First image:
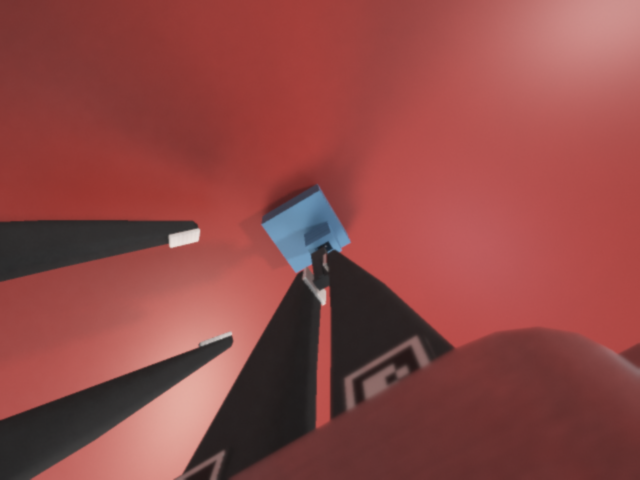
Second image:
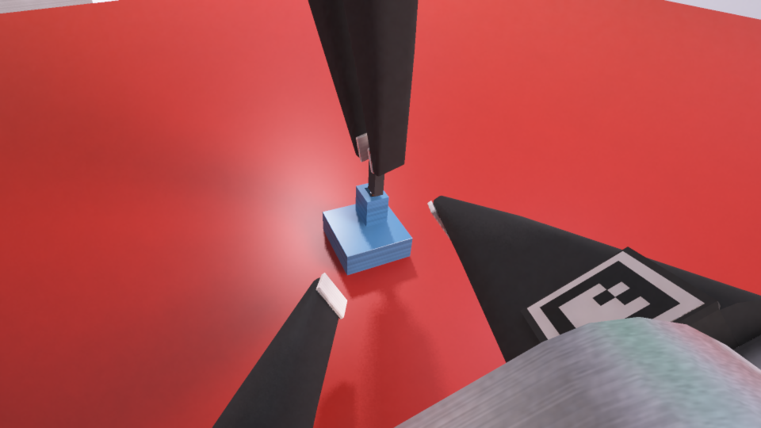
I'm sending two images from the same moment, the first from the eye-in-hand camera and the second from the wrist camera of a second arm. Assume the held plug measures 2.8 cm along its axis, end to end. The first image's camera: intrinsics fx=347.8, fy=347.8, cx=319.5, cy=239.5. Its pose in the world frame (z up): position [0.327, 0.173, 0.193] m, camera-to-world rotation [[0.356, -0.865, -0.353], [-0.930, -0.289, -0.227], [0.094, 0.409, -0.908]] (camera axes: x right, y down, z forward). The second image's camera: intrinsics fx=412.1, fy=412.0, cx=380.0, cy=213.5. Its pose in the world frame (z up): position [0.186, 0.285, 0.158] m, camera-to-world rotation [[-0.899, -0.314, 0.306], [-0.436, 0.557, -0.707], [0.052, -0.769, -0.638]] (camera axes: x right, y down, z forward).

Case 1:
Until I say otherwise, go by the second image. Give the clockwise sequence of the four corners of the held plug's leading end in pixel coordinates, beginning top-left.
(367, 188), (376, 186), (383, 195), (374, 197)

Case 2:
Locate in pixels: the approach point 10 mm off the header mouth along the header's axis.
(372, 175)

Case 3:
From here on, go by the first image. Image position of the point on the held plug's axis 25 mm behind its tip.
(324, 278)

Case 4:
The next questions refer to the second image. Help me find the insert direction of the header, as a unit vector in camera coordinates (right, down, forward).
[-0.05, 0.77, 0.64]

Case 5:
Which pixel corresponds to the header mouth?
(372, 191)

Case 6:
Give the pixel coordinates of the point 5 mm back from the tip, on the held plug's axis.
(375, 183)

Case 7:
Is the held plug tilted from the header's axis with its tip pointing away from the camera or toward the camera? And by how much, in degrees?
0°

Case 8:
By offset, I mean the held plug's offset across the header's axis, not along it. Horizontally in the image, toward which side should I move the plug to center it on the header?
The left.

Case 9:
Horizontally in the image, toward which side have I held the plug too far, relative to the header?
The right.

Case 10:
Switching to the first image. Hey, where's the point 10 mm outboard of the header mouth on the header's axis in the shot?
(326, 257)

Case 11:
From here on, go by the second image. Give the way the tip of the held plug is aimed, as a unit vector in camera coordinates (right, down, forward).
[-0.05, 0.77, 0.64]

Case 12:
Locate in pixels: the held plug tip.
(375, 191)

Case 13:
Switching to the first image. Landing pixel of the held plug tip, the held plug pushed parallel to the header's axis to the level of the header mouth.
(319, 252)

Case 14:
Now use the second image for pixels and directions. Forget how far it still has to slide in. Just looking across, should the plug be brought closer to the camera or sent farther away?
farther away

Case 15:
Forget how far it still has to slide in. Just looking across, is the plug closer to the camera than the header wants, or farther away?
closer

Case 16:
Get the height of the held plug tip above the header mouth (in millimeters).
2 mm

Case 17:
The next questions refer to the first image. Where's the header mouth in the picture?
(323, 248)

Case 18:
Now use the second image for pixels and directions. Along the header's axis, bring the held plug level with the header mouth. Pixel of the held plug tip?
(375, 194)

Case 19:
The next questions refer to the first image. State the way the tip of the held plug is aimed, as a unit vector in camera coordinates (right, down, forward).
[-0.09, -0.41, 0.91]

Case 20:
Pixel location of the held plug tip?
(319, 253)
